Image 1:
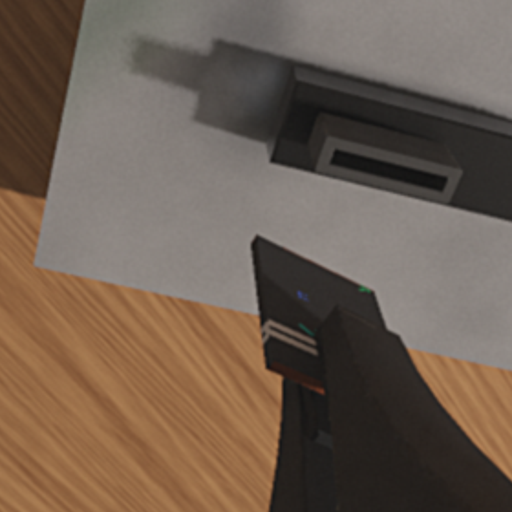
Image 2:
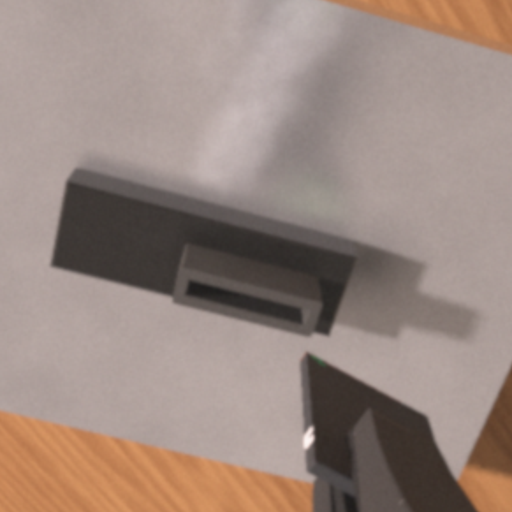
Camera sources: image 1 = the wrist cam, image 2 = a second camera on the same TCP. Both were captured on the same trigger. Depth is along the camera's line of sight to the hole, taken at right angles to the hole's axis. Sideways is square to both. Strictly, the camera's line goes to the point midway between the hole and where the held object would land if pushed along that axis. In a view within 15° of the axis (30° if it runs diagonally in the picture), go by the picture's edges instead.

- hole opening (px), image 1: [389, 170]
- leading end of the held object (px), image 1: [313, 267]
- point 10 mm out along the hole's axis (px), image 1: [399, 192]
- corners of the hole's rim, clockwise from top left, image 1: [334, 149], [448, 177], [442, 192], [329, 164]
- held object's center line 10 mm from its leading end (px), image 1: [321, 301]
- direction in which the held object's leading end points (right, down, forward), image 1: [-0.03, -0.48, 0.88]
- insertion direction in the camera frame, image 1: [-0.01, -0.46, 0.89]
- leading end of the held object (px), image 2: [364, 388]
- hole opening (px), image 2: [247, 303]
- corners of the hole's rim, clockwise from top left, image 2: [189, 280], [308, 310], [303, 325], [185, 295]
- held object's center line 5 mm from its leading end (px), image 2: [367, 403]
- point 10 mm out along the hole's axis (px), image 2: [246, 324]
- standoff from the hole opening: 36.0 mm
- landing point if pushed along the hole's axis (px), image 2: [344, 298]
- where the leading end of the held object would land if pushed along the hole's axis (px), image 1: [293, 176]

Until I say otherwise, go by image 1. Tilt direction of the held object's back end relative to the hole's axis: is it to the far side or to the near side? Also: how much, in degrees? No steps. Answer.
far side, 2.0°

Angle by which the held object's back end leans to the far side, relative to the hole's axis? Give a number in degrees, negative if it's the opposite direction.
2.0

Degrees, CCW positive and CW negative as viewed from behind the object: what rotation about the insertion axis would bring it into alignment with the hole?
14.6°
